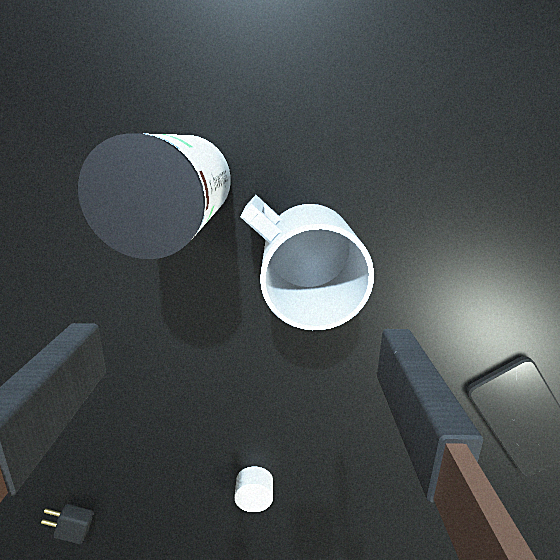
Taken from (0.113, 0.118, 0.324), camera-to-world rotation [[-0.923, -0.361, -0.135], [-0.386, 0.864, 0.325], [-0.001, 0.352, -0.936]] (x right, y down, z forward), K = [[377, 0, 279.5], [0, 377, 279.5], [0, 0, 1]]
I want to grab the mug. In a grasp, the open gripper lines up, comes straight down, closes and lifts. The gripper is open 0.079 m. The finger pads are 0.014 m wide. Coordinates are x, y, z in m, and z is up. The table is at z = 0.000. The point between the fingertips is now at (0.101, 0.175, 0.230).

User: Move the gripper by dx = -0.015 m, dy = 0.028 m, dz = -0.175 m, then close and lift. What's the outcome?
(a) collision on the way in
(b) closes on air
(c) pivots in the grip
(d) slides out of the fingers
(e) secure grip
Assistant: e
